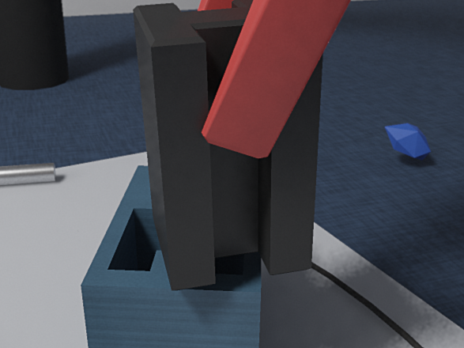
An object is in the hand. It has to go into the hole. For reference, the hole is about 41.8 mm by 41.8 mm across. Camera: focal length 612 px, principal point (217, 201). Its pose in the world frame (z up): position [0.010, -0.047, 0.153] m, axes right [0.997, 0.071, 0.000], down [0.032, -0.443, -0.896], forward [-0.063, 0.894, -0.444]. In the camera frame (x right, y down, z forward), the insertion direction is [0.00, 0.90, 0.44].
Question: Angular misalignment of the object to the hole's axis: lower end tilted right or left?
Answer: Right
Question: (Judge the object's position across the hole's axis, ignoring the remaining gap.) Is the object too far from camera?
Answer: No
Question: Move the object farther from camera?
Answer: Yes
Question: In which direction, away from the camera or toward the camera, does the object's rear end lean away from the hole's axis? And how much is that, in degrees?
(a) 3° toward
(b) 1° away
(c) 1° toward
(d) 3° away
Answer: a
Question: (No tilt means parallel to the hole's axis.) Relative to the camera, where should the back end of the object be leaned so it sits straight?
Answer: Away from the camera
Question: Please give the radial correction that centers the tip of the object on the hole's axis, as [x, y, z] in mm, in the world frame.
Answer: [-15.3, 11.8, 0.0]
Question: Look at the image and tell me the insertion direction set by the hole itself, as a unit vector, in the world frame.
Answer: [0.00, 0.00, -1.00]
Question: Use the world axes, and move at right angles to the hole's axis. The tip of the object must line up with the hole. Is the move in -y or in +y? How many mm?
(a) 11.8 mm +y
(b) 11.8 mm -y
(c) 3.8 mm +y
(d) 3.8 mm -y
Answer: a
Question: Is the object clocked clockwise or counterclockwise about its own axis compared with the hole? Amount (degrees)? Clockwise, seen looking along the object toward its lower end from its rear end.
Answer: Counterclockwise, 16°
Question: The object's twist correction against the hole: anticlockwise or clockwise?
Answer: The twist correction is clockwise.
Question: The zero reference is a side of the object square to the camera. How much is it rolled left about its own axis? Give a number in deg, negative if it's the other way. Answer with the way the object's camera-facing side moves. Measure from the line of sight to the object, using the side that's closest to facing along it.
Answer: -12
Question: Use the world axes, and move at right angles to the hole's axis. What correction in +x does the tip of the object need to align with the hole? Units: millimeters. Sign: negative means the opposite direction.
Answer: -15.3
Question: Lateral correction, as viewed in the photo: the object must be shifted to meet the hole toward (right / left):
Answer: Left
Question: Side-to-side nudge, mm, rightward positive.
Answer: -14.1 mm
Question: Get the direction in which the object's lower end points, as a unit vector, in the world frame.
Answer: [0.03, 0.05, -1.00]
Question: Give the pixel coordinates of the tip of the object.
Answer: (226, 244)
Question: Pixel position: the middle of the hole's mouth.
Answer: (183, 238)
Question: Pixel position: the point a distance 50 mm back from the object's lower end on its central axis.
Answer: (222, 91)
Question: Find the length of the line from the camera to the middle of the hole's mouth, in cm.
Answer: 20.7 cm
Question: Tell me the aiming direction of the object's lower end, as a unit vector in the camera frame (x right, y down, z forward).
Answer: [0.03, 0.87, 0.49]
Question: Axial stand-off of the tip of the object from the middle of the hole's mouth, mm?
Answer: 5.2 mm
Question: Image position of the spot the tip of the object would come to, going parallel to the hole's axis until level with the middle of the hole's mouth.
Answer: (226, 258)
